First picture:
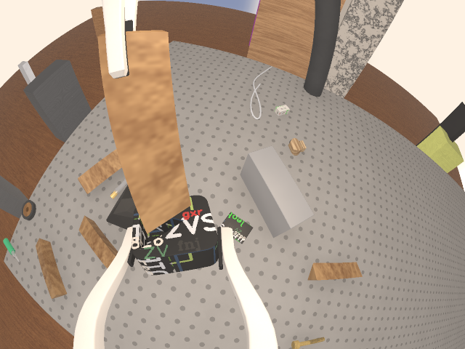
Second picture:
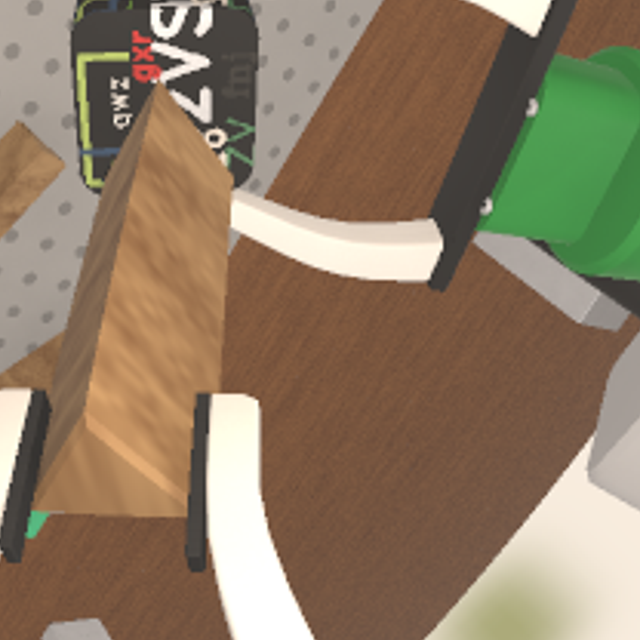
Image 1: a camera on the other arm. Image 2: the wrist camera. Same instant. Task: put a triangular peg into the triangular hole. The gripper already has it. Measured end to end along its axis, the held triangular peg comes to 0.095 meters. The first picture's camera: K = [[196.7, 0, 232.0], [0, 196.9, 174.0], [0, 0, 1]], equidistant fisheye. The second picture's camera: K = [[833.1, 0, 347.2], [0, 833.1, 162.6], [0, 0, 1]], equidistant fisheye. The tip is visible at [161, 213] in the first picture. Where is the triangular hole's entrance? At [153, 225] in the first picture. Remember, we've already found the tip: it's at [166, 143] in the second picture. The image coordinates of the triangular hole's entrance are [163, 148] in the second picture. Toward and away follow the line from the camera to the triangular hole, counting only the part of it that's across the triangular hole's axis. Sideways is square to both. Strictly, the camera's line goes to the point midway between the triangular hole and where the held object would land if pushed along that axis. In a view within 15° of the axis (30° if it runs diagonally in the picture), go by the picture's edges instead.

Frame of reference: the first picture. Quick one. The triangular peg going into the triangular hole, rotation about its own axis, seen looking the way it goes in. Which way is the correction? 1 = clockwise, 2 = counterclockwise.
1
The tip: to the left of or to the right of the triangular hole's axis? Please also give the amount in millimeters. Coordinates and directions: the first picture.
right, 7.1 mm
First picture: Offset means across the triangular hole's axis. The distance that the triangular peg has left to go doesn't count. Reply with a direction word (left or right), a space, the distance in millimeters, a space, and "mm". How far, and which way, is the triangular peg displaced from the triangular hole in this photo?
right 7.1 mm
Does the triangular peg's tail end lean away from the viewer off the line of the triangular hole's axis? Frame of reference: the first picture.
yes
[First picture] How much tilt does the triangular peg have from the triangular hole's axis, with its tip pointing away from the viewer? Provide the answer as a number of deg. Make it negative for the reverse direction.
-9
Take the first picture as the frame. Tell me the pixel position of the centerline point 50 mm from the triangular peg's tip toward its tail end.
[139, 130]
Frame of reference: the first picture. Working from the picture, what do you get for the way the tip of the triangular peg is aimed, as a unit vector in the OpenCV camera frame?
[0.04, 0.87, 0.50]
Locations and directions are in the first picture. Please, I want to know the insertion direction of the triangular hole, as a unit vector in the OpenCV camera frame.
[-0.04, 0.79, 0.61]
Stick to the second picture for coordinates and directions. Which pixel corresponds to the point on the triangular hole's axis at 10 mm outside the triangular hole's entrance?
[165, 169]
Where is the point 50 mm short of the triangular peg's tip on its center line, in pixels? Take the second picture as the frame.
[138, 289]
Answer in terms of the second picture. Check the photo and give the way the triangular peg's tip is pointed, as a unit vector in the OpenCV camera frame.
[-0.07, -0.57, 0.82]
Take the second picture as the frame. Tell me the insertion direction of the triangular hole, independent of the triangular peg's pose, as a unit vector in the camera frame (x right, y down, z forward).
[-0.22, -0.54, 0.81]
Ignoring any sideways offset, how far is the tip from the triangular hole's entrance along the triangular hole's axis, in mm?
9.9 mm
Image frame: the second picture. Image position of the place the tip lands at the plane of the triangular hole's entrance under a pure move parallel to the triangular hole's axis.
[164, 122]
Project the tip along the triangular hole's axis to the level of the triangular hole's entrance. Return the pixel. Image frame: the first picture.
[165, 223]
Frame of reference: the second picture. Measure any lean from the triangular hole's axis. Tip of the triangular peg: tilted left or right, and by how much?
Right by 9°
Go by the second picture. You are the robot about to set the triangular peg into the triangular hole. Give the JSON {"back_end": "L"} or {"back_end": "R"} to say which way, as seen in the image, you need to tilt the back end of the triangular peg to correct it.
{"back_end": "R"}
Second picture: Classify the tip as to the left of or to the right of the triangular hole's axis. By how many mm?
right, 0.7 mm
